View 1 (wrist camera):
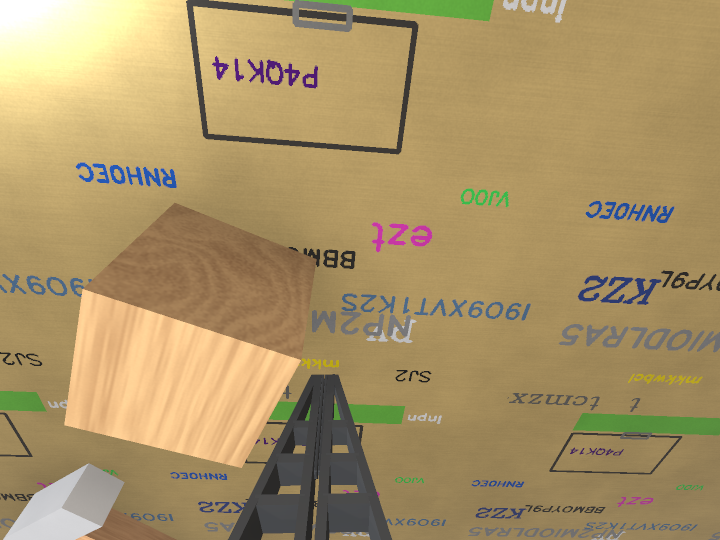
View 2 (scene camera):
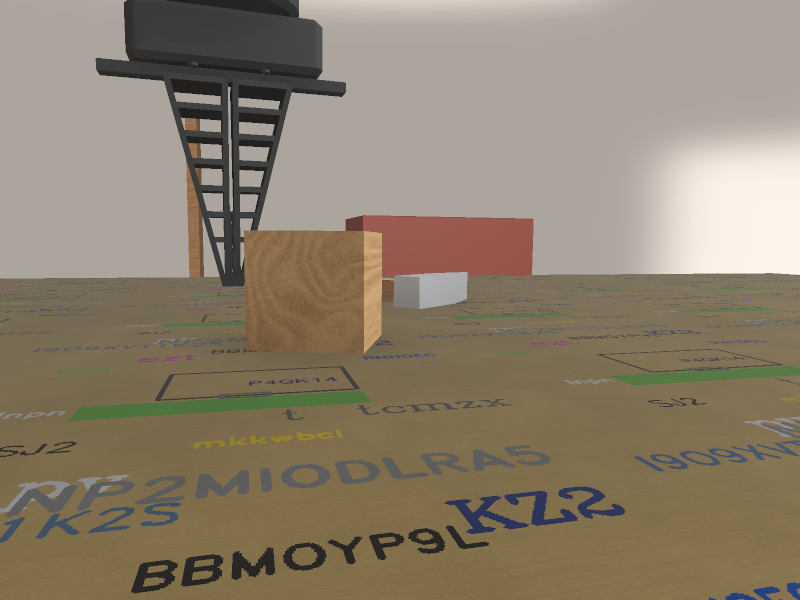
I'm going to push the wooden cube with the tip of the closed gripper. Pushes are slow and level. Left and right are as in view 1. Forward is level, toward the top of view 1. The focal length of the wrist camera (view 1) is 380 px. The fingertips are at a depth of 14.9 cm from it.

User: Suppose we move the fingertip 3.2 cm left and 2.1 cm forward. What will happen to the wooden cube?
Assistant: It slides along with almost no turn.

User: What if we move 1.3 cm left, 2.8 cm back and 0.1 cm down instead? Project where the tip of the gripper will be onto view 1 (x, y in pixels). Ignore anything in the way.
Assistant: [299, 422]

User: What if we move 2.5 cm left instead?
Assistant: [261, 379]

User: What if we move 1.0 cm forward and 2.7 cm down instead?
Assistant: [328, 314]
